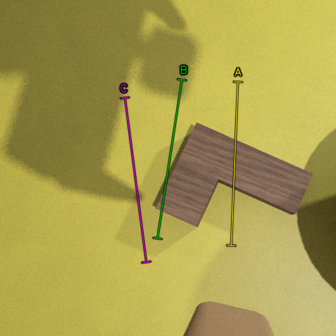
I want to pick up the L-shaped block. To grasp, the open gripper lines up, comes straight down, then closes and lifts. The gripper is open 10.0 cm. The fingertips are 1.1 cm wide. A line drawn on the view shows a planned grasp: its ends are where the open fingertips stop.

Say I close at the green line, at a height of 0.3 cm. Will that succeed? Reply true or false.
false
